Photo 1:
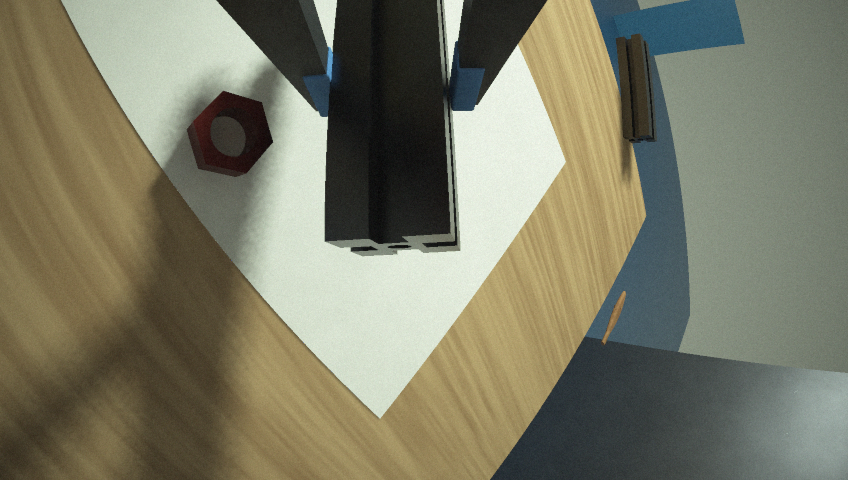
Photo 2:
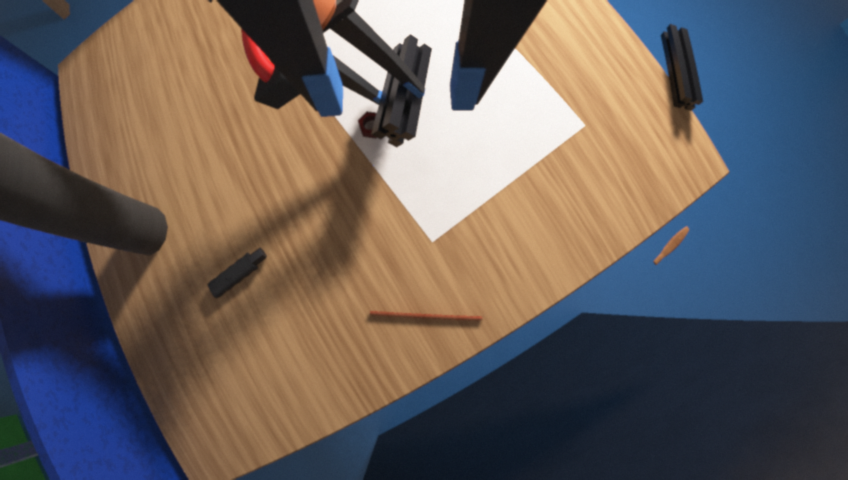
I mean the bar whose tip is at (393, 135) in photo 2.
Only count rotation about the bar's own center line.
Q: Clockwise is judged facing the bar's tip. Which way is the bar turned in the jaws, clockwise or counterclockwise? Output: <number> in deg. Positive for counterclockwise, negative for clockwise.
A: 10.2

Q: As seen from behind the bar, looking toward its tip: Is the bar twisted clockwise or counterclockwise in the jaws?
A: Clockwise

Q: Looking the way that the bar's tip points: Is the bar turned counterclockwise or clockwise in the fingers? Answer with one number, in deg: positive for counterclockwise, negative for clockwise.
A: -10.2
